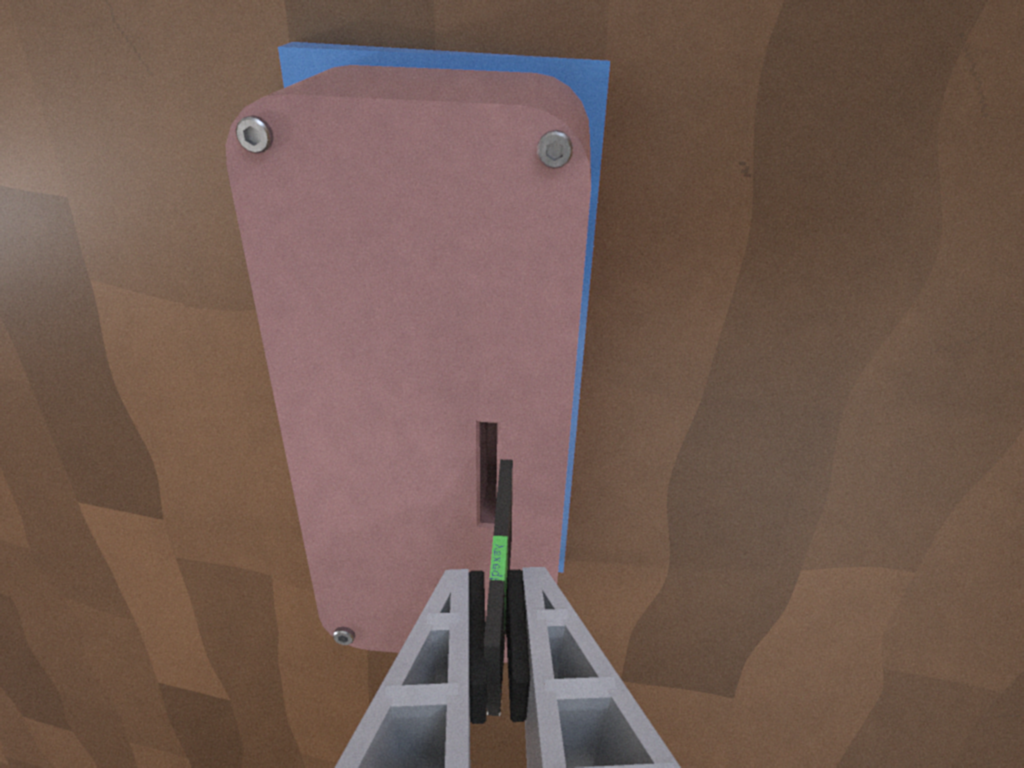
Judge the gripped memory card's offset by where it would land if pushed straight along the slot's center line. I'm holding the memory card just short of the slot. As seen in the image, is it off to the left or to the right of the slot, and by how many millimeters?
To the right, 4.1 mm

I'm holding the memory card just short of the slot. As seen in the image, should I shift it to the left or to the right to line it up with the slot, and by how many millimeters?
To the left, 4.1 mm

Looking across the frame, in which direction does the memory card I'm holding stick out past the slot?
To the right.

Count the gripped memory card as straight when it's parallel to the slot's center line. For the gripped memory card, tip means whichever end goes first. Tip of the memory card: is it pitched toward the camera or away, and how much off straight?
Toward, 11°

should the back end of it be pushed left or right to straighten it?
left

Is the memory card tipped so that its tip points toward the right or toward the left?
Its tip points toward the left.

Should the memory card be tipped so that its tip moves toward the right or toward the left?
Its tip should move toward the right.

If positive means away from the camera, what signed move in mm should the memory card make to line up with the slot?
+3.0 mm
